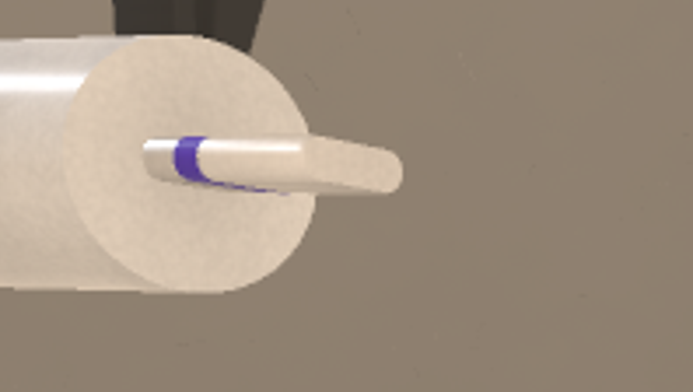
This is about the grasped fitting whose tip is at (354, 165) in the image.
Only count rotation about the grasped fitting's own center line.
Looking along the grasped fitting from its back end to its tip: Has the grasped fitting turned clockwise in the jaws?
No
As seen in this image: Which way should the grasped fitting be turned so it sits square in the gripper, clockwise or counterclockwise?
Counterclockwise
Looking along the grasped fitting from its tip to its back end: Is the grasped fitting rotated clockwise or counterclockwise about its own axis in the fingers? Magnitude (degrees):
8 deg clockwise
